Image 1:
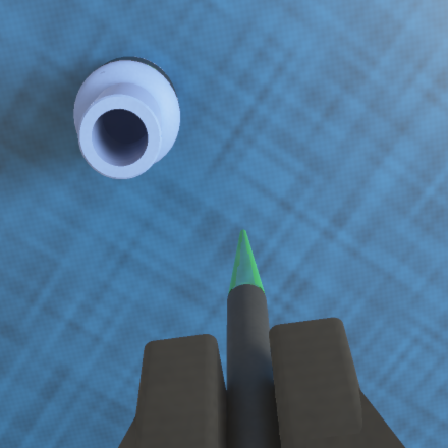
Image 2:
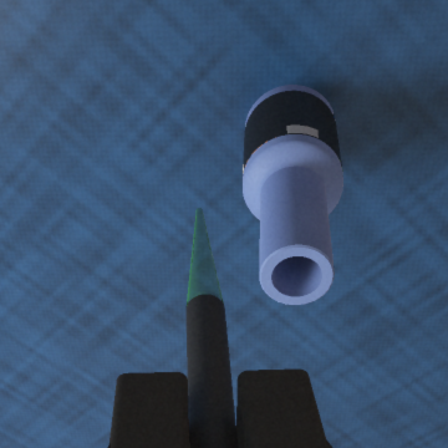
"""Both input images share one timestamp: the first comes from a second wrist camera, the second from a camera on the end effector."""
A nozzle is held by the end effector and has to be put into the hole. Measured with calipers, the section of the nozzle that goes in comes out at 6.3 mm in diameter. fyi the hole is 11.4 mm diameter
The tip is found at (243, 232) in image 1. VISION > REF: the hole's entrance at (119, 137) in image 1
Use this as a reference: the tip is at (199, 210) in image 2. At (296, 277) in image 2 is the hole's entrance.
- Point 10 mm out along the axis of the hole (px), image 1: (117, 144)
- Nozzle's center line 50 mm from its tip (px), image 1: (249, 345)
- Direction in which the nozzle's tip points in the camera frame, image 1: [0.02, -0.45, 0.90]
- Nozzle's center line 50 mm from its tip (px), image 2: (208, 369)
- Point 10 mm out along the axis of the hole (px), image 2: (297, 304)
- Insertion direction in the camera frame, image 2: [0.09, -0.70, 0.71]
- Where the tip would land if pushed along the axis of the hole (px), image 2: (201, 190)
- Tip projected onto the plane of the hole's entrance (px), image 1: (239, 223)
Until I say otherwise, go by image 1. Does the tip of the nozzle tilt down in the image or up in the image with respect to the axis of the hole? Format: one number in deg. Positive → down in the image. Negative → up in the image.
-5
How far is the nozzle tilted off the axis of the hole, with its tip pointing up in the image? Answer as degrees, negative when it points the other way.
5
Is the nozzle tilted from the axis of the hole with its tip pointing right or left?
Right
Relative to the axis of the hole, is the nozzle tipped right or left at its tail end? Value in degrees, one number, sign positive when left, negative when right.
5
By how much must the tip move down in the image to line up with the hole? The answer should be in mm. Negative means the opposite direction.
-18.0
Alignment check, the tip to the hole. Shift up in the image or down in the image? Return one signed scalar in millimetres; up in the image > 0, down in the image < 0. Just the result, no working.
18.0
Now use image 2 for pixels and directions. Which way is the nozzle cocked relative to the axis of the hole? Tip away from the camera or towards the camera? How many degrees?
Away, 4°
